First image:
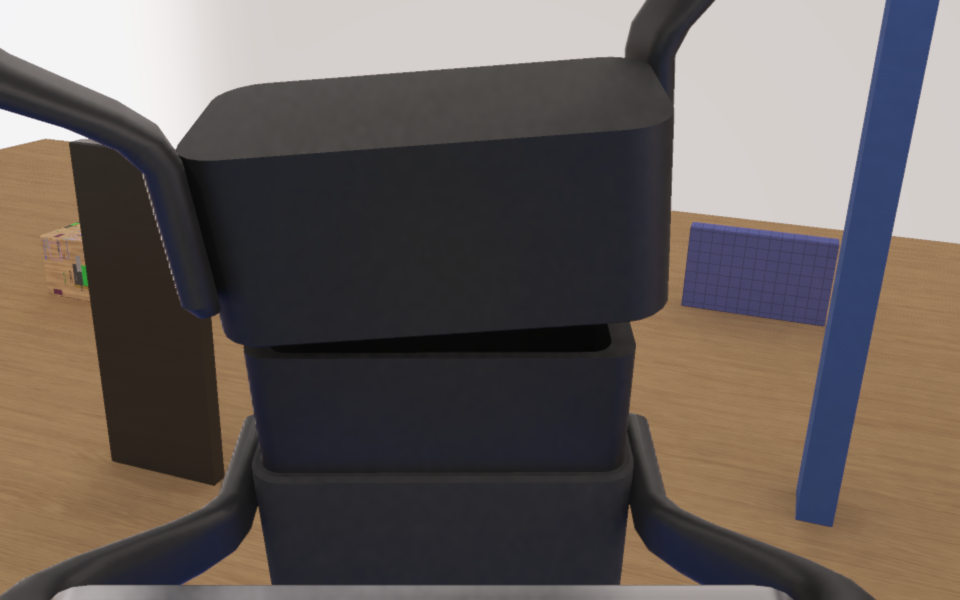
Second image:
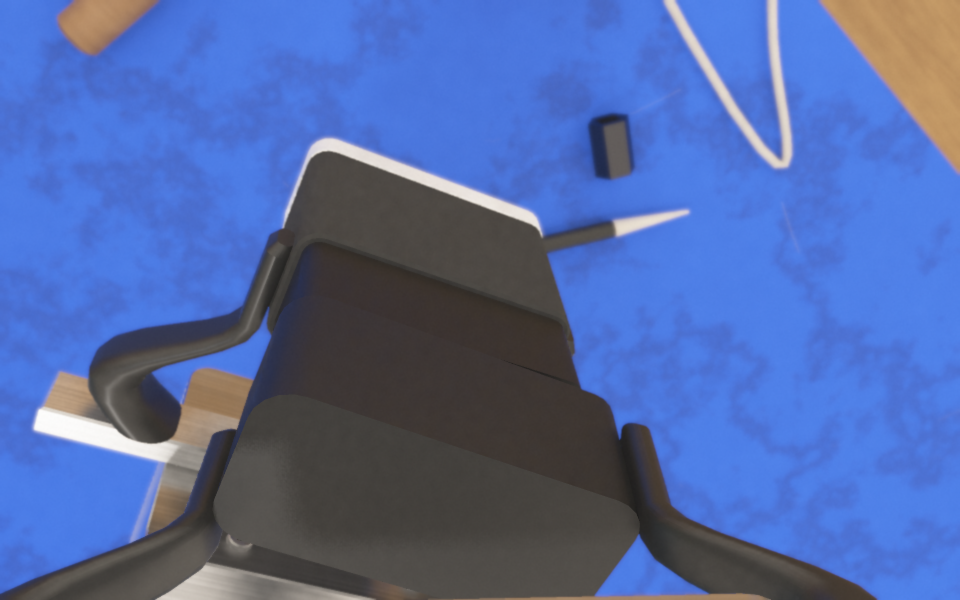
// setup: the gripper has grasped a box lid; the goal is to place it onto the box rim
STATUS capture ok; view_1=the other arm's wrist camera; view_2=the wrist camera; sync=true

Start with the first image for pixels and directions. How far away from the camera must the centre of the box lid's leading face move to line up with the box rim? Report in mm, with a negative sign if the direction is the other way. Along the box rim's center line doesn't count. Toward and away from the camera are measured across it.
-0.6
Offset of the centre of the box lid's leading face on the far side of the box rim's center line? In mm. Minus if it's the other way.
+0.6
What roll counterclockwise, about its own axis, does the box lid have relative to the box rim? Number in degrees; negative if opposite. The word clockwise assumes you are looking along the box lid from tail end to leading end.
0
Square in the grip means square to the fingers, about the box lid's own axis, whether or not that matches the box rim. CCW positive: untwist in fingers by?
+25°
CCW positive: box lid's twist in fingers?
-25°
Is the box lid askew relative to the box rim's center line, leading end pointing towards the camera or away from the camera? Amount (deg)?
0 deg
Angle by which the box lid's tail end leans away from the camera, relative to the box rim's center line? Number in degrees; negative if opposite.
0
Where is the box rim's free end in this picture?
(441, 313)
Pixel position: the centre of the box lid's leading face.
(445, 280)
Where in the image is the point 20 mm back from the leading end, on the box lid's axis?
(429, 134)
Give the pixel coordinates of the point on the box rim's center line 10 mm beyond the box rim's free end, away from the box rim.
(440, 246)
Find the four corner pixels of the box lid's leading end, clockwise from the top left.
(258, 247), (640, 220), (676, 320), (213, 351)
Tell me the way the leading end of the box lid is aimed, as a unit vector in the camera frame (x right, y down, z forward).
[0.08, 0.86, 0.51]
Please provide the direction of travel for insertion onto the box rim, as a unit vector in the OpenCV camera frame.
[0.00, 0.86, 0.51]
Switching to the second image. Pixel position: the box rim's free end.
(426, 393)
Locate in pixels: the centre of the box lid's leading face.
(433, 411)
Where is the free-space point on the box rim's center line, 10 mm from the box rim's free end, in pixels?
(429, 435)
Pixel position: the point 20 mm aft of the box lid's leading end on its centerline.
(430, 501)
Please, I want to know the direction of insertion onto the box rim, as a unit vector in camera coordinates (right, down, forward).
[-0.10, -0.54, 0.84]
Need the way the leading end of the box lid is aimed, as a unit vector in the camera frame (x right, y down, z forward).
[-0.02, -0.52, 0.86]
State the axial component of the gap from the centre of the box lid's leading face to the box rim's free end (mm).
4.7 mm
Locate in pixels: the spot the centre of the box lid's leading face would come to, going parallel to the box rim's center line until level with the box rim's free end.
(431, 392)
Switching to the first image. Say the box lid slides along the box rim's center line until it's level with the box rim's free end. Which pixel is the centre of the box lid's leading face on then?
(446, 311)
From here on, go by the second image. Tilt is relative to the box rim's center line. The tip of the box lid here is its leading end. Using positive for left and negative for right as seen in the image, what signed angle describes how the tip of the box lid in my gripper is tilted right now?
-4°
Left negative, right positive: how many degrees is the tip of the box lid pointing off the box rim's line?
4°
